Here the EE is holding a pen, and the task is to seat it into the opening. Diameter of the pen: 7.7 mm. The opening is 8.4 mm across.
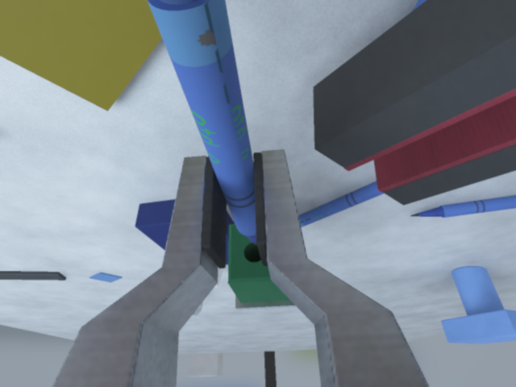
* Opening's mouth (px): (254, 252)
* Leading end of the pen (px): (255, 243)
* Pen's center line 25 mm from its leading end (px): (246, 211)
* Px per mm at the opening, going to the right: 2.5
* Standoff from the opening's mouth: 20.0 mm
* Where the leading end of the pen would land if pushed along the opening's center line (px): (260, 263)
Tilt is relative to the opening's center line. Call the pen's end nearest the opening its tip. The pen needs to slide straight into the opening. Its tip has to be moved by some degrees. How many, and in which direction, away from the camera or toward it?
3 degrees, toward the camera.
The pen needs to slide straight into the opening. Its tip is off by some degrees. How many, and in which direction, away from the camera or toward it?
3 degrees, away from the camera.
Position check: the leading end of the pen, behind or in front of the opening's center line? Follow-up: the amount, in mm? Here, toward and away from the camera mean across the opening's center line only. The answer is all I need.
In front, 5.1 mm
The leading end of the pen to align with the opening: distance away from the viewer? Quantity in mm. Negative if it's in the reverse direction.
5.1
